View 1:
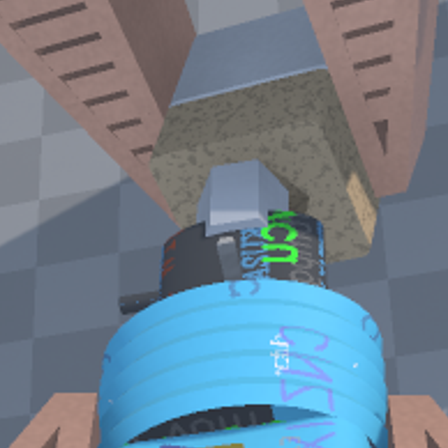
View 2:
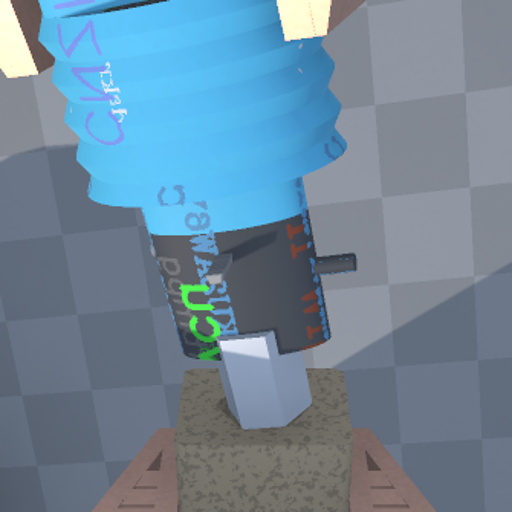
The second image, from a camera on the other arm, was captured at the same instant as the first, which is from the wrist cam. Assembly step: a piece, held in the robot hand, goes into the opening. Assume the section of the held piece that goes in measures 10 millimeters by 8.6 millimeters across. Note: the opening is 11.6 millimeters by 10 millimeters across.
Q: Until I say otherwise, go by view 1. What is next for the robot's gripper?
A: Swing the piece's tail end 9 deg left and 8 deg to the far side, pivoting on its tip. Twist it 11 deg counterclockwise, as seen from its tail end. Move the piece 2 mm right and 2 mm to the far side. Then push it straight in.
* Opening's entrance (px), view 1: (260, 207)
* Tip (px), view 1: (242, 195)
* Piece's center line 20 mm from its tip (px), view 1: (241, 307)
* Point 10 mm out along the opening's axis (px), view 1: (243, 267)
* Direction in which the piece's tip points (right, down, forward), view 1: [0.02, -0.71, 0.71]
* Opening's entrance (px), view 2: (263, 404)
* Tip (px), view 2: (270, 408)
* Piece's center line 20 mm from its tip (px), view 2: (232, 245)
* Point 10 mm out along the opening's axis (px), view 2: (263, 326)
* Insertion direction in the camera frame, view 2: [0.00, 0.82, 0.58]
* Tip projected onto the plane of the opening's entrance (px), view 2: (270, 416)
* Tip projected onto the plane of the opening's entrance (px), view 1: (244, 189)

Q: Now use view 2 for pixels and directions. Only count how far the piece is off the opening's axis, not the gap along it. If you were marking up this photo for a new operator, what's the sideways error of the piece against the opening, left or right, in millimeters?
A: Right, 1 mm

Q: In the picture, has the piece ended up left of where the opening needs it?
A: No

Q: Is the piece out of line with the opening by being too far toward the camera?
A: Yes

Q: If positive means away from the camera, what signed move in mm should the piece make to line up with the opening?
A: +3 mm
